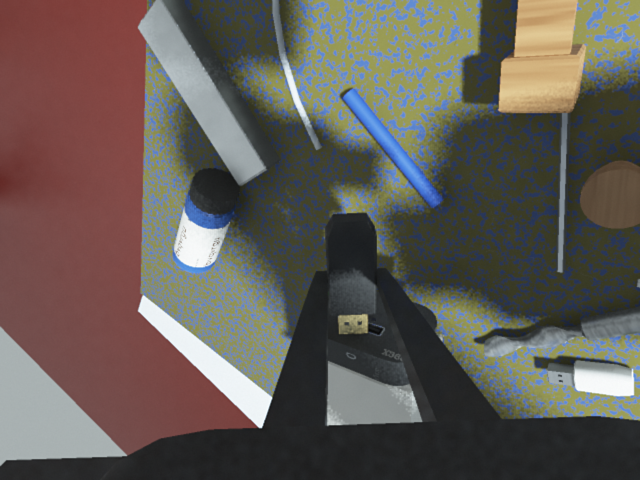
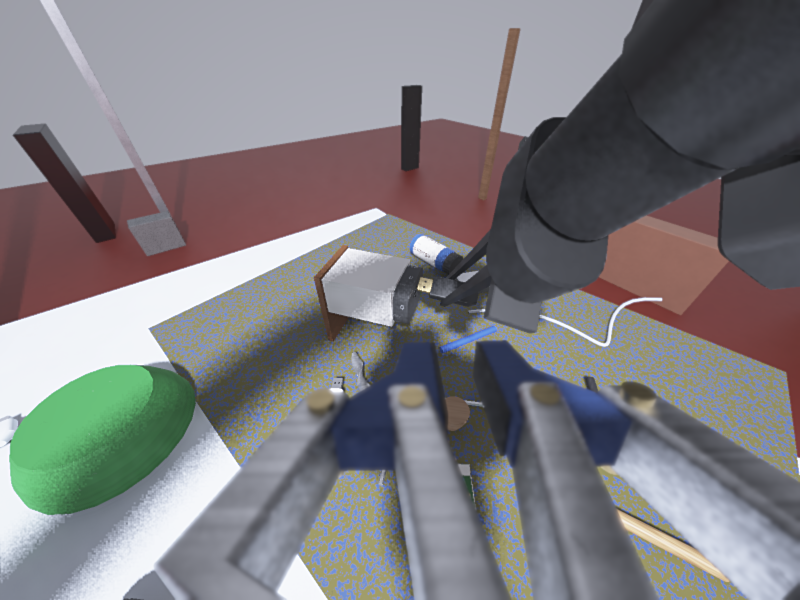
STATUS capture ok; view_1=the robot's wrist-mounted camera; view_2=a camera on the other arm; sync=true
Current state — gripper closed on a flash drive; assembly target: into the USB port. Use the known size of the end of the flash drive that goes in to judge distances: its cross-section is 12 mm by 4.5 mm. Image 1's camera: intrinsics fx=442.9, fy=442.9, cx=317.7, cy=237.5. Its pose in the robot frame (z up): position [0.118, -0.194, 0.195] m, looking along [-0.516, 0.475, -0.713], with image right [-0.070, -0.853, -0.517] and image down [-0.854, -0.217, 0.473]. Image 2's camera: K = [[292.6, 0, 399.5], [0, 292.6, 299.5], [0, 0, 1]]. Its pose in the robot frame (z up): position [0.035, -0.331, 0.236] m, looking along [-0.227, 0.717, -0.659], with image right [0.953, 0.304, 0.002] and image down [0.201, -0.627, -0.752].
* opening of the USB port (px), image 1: [368, 327]
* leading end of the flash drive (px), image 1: [353, 330]
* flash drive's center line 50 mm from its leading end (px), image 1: [350, 224]
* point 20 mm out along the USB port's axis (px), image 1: [367, 290]
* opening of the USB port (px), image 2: [415, 291]
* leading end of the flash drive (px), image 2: [418, 283]
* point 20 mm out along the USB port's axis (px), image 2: [437, 296]
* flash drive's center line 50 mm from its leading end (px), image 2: [474, 296]
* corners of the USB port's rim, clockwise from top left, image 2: [417, 285], [417, 289], [413, 297], [413, 293]
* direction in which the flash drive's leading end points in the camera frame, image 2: [-0.96, -0.23, 0.19]
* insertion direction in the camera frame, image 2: [-0.95, -0.20, 0.23]
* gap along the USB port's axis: 1.8 mm
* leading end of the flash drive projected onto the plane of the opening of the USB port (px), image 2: [416, 283]
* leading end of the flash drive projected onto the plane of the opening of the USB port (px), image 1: [353, 333]
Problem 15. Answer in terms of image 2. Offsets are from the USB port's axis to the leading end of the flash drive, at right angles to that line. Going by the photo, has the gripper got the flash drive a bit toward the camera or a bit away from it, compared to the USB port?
A bit toward the camera, 0.9 mm.
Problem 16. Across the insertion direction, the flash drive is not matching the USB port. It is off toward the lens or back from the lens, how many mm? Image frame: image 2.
Toward the lens, 0.9 mm.
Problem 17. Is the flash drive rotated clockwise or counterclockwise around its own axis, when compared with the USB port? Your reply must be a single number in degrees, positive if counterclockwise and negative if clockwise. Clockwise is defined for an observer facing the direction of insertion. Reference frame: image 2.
+31
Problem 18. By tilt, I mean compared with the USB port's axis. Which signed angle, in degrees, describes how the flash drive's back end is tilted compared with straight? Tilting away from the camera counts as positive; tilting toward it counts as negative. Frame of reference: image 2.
+2°
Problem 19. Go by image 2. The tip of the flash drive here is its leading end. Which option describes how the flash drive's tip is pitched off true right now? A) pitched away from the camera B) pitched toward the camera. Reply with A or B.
B
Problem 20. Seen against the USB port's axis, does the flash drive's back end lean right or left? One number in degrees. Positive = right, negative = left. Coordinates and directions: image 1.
0
